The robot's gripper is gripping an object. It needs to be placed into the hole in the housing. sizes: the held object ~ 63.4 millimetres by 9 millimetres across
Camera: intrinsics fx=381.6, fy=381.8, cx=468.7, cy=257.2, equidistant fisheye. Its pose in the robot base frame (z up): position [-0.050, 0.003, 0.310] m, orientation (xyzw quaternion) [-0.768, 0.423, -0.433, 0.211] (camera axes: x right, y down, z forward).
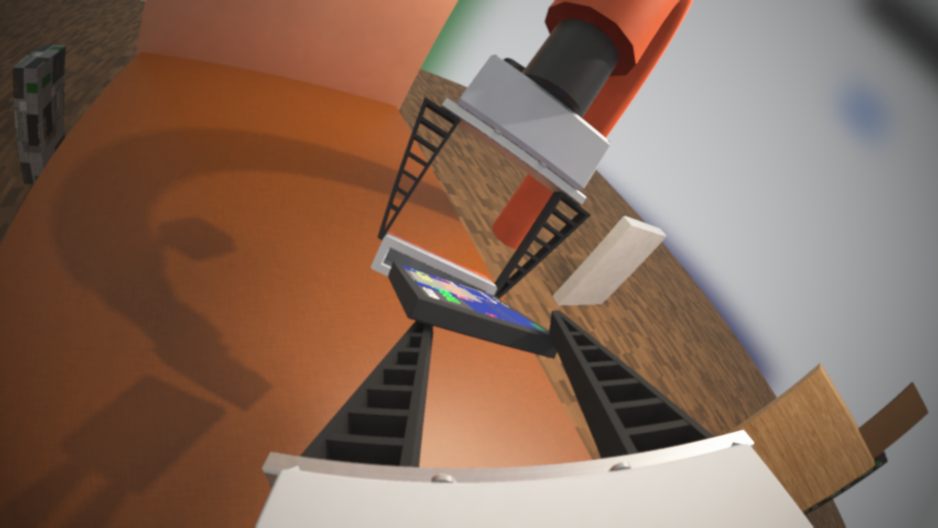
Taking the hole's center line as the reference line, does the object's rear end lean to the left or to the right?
right

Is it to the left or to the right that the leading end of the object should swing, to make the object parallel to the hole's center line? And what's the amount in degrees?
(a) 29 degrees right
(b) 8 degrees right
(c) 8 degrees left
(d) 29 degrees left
b

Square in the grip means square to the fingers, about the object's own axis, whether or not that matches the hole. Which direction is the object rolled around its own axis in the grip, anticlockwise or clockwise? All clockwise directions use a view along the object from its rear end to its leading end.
clockwise
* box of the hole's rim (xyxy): [382, 248, 485, 306]

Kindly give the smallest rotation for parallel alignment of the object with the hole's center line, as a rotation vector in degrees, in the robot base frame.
[-2, -6, -6]

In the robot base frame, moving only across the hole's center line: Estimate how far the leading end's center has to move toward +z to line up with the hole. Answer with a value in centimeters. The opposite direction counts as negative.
0.01
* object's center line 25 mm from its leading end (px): (453, 295)
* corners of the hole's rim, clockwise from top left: (389, 248), (485, 291), (478, 306), (382, 263)

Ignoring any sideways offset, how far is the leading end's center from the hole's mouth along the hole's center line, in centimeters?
Unclear from nearly end-on: about 0.00 to 1.90 cm. A side view would settle it.
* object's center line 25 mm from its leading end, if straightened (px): (446, 297)
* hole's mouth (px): (435, 278)

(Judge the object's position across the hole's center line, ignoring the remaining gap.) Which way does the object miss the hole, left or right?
right

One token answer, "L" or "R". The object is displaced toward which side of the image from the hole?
R

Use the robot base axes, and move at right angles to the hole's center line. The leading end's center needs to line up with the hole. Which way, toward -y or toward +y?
+y

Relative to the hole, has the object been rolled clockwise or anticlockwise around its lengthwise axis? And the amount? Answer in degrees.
5 degrees anticlockwise

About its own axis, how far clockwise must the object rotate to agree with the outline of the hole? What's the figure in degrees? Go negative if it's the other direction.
5

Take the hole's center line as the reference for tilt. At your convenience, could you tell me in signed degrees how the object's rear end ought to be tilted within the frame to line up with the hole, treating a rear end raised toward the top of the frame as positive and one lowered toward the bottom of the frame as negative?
-2°

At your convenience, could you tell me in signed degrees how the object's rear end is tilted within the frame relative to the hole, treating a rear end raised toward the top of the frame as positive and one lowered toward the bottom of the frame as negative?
+2°
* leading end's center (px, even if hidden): (442, 286)
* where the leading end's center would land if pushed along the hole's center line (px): (440, 281)
